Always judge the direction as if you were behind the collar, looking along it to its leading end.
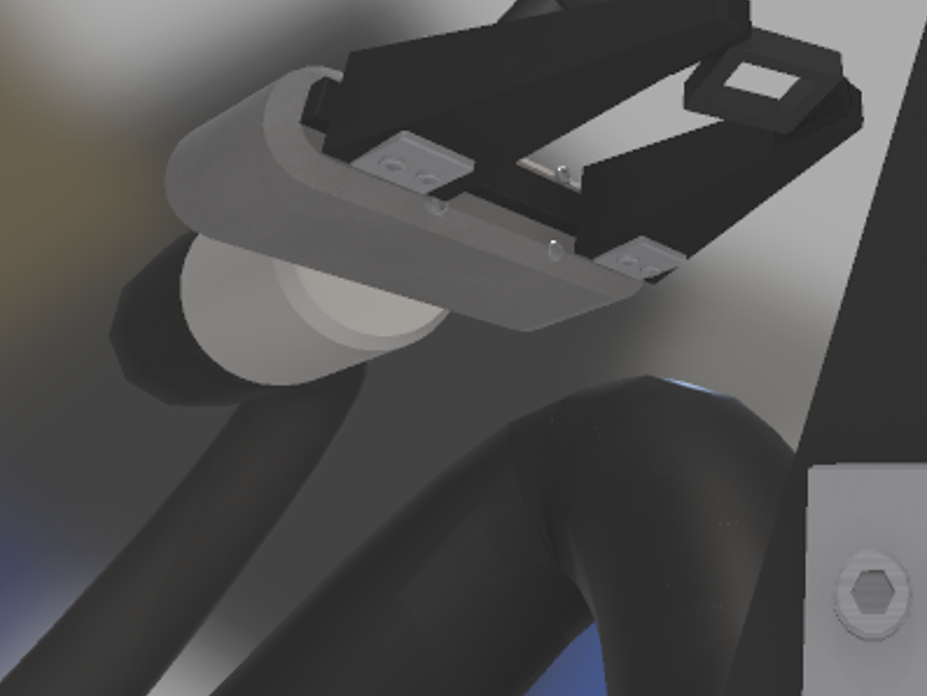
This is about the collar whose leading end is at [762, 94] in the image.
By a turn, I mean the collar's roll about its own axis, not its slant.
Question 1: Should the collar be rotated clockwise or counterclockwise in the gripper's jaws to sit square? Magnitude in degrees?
26° counterclockwise
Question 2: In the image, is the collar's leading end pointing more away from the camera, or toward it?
Toward
